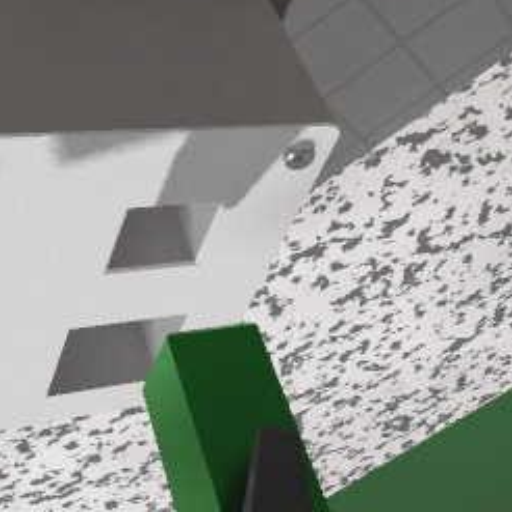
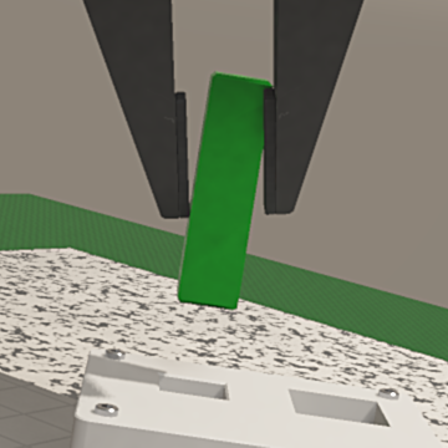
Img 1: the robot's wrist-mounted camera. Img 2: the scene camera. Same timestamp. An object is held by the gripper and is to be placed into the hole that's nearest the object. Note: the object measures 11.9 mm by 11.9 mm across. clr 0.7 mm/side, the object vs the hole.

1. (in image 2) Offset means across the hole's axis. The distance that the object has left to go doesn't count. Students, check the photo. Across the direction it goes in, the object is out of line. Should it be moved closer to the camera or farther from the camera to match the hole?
Farther
